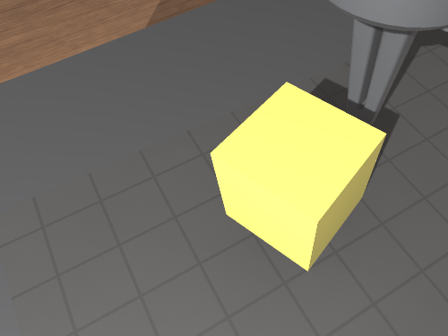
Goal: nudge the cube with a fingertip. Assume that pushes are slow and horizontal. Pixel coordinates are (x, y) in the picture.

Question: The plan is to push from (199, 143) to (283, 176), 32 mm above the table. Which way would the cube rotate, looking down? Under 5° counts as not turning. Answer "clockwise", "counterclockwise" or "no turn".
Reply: counterclockwise
